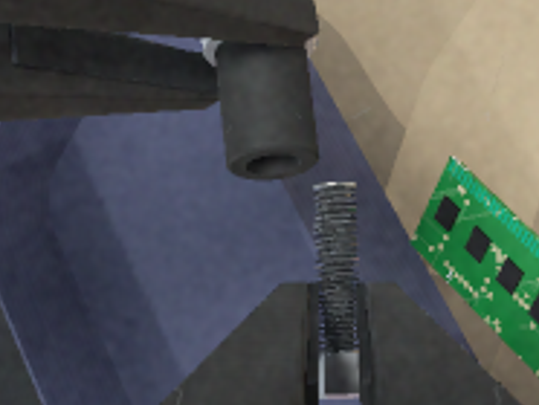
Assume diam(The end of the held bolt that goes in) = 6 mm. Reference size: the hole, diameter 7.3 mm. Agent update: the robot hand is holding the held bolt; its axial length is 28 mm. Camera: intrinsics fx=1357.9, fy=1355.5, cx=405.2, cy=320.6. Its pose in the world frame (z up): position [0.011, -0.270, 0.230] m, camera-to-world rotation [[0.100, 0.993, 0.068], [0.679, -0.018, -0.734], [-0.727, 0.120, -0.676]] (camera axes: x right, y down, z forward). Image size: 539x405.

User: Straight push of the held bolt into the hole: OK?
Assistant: No. Swing the held bolt's tail end 5° right and 13° closer to the camera, pivoting on its leading end. Move the held bolt 8 mm left and 1 mm farther from the camera. Then guide it straight in.
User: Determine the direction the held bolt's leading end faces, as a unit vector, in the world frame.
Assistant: [-0.99, -0.01, -0.11]
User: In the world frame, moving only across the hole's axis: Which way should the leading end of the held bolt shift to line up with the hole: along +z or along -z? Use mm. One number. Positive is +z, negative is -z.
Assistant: 5
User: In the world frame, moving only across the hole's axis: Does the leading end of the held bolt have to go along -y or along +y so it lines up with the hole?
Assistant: -y
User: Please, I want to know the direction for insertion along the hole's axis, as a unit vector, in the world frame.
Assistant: [-0.95, -0.24, -0.18]
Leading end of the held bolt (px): (334, 184)
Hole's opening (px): (273, 164)
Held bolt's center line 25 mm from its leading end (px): (340, 377)
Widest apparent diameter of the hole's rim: 56 px
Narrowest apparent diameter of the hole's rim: 20 px
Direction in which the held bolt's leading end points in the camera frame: [-0.03, -1.00, 0.02]
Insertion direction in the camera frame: [-0.13, -0.96, 0.23]
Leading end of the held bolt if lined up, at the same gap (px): (276, 193)
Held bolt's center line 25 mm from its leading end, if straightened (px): (358, 372)
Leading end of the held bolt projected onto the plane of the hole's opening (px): (331, 156)
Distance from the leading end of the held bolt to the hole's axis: 8 mm
